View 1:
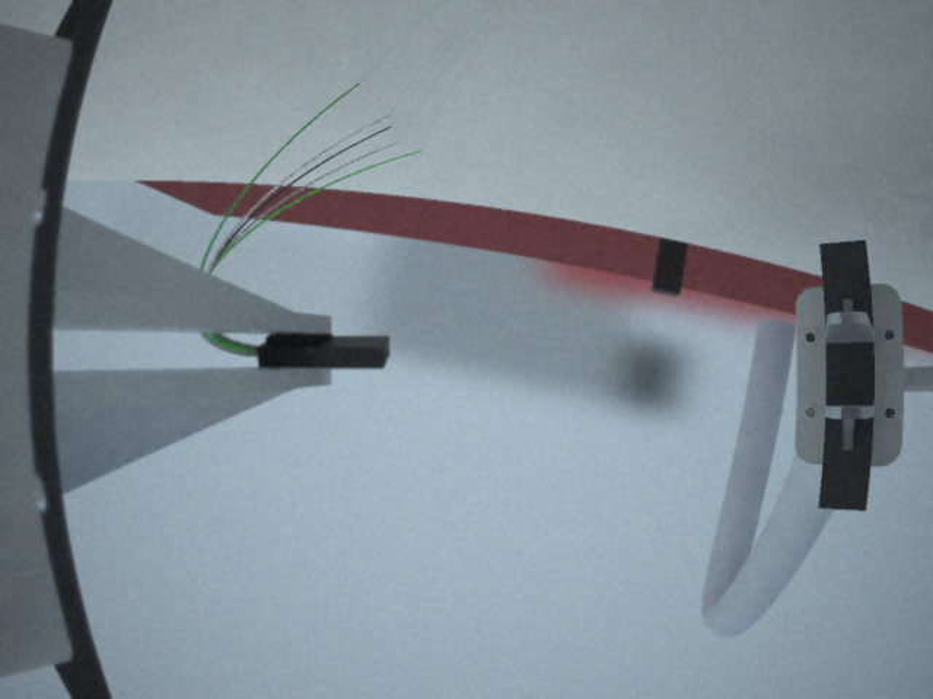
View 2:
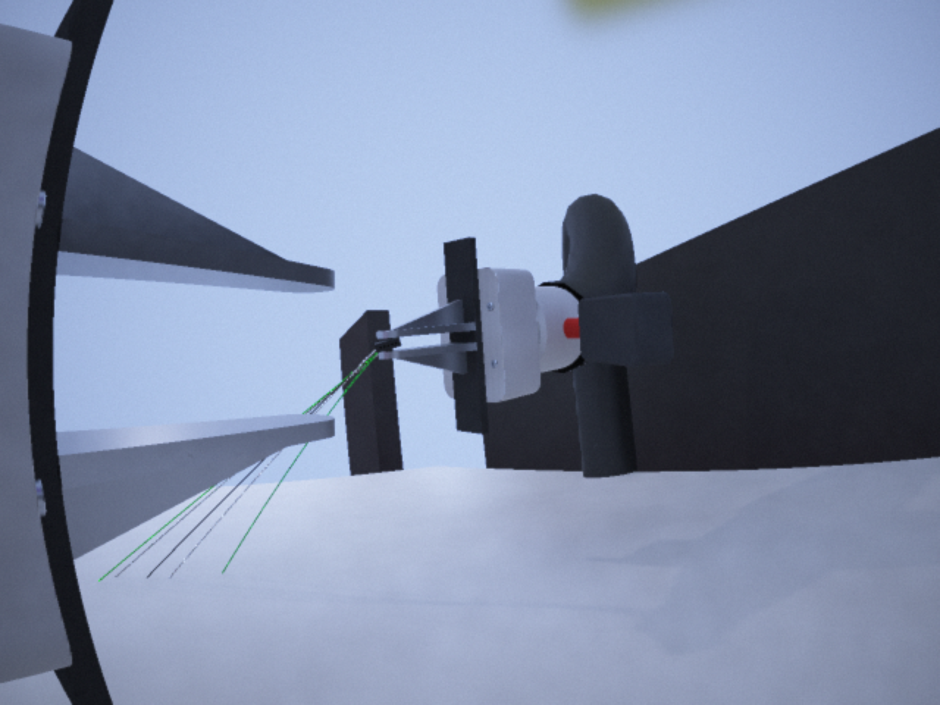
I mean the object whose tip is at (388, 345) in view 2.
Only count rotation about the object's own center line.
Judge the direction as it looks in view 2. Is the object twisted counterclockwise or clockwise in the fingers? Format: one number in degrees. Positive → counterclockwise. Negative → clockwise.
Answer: 12
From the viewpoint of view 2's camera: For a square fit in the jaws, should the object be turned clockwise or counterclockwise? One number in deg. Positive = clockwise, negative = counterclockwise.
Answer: 12
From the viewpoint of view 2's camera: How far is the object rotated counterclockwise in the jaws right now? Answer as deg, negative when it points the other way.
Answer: 12
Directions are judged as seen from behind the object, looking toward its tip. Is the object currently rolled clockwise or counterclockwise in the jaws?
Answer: clockwise
